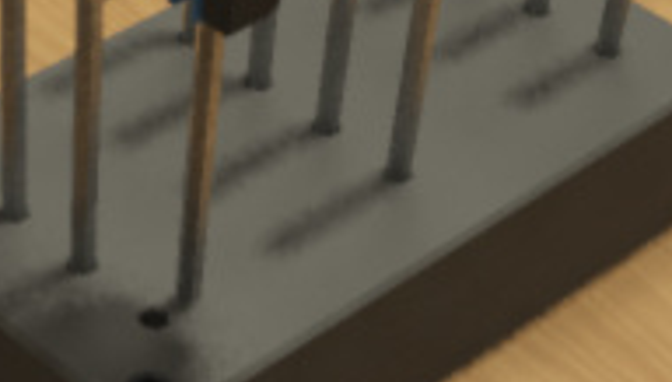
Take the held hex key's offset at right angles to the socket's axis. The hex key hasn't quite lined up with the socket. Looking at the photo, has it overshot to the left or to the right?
It has overshot to the right.
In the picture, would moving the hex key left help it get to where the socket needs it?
Yes
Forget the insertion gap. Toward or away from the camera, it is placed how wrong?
Too far away from the camera
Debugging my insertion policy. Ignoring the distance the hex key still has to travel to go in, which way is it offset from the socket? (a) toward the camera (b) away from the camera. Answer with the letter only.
b
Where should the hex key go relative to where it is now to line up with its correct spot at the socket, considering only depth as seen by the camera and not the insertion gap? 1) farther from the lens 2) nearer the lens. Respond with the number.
2
